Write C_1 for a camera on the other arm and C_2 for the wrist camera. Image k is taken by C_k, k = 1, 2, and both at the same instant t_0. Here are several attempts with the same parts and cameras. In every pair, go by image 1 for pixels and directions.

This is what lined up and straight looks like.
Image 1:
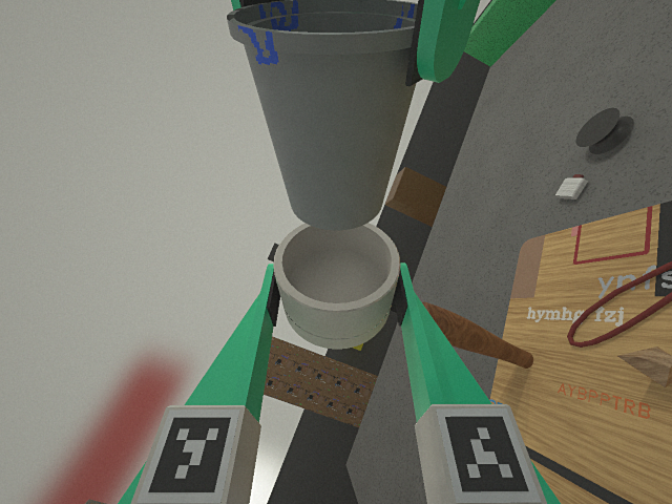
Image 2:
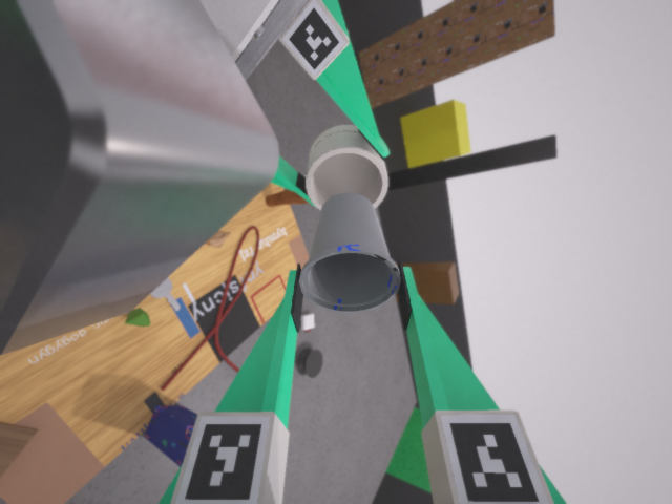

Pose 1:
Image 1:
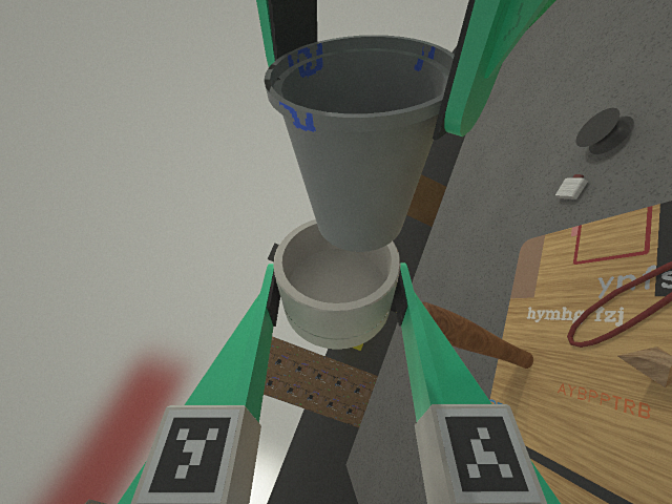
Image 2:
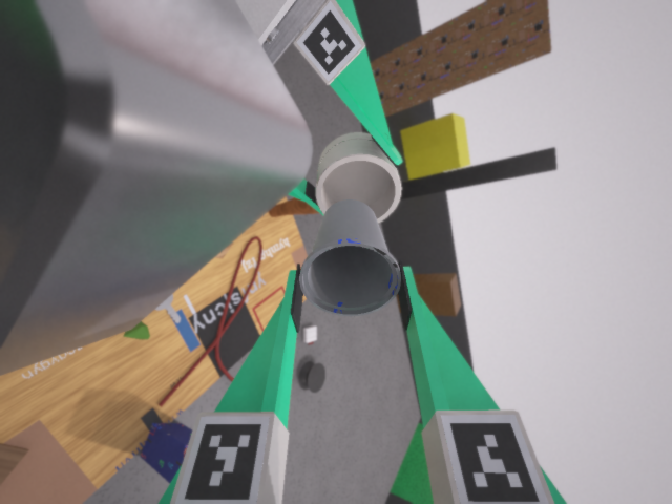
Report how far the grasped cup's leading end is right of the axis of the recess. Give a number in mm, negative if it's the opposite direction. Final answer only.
6
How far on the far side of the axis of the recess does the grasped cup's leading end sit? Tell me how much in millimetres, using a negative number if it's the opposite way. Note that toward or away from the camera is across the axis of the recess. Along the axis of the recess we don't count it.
1
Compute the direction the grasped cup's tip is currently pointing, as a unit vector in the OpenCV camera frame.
[0.06, 0.61, 0.79]

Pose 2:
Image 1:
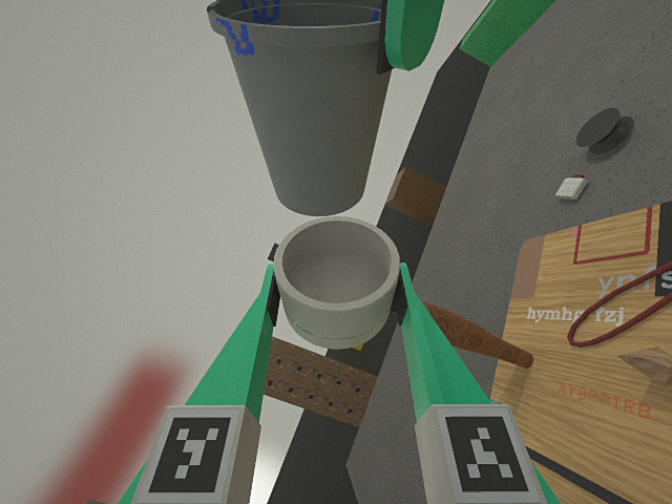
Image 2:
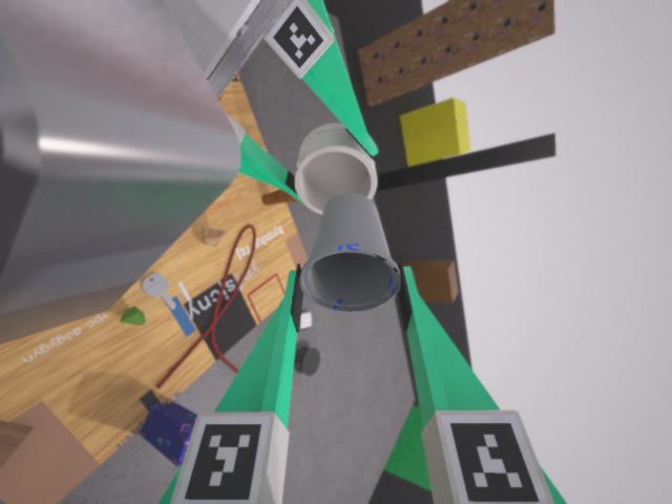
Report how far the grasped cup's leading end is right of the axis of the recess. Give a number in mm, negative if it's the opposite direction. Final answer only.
-4
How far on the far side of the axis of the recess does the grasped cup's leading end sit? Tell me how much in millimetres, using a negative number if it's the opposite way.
5
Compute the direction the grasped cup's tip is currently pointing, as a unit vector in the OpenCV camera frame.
[0.00, 0.65, 0.76]

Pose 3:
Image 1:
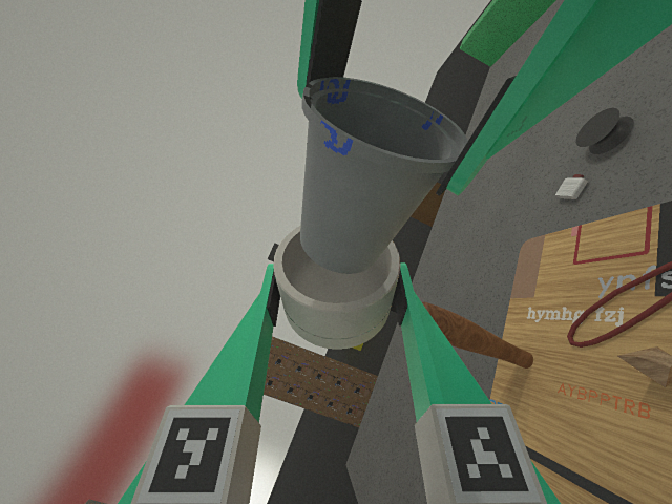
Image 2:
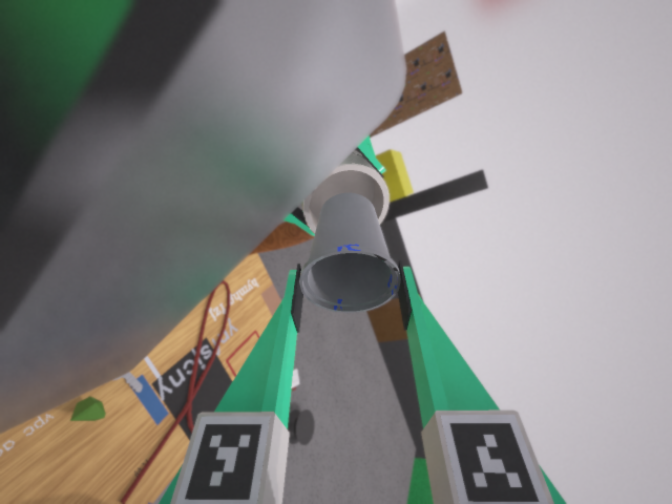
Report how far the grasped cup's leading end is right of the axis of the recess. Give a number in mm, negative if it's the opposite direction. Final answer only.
1
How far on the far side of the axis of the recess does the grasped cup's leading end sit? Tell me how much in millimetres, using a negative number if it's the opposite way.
-1
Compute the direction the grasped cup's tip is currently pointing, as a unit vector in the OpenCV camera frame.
[-0.25, 0.65, 0.72]
